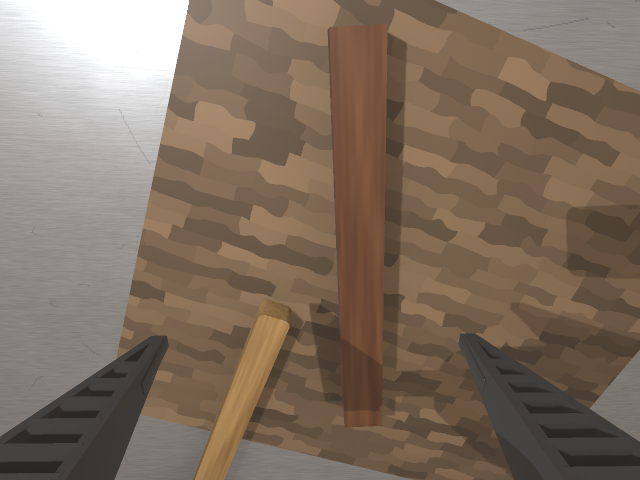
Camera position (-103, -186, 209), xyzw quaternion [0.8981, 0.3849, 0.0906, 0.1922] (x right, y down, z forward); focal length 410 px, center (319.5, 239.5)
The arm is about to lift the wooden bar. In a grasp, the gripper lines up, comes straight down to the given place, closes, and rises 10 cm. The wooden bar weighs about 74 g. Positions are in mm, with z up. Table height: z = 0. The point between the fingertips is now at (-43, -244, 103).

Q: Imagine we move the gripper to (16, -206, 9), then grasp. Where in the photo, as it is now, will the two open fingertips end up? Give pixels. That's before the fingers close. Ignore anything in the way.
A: (353, 254) and (523, 254)

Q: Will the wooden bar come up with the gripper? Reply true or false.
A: false

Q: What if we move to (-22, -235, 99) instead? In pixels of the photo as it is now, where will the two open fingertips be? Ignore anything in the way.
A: (235, 356) and (511, 353)

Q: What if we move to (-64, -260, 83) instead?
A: (109, 296) and (370, 294)

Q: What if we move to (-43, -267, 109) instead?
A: (116, 394) and (406, 391)

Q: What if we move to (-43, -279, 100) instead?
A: (107, 393) and (374, 390)

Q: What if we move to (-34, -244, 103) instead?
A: (188, 355) and (474, 353)

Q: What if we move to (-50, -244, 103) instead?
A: (148, 327) and (444, 325)

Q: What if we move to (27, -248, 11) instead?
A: (311, 314) and (472, 313)

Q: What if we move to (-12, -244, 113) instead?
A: (235, 417) and (524, 414)
